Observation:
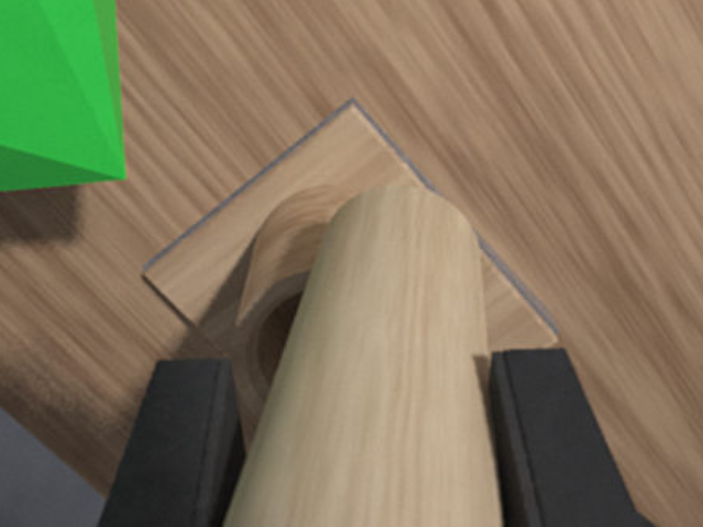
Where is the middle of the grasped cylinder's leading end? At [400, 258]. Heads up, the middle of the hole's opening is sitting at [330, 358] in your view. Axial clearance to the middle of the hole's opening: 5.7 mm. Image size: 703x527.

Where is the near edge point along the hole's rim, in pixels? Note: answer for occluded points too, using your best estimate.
[326, 291]

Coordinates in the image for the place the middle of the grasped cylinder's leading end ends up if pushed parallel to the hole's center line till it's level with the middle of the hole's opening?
[397, 243]

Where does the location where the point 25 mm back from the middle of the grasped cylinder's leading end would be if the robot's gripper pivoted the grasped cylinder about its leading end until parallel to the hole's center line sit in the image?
[412, 344]

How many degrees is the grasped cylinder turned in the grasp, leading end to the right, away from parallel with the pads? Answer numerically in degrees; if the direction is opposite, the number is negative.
8

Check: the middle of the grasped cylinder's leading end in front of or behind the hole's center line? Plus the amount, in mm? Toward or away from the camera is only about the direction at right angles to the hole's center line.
24.5 mm in front

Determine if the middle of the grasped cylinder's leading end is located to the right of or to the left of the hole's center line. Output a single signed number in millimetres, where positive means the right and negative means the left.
14.0

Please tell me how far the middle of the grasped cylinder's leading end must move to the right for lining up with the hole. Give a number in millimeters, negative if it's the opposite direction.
-14.0

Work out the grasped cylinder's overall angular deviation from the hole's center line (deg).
8
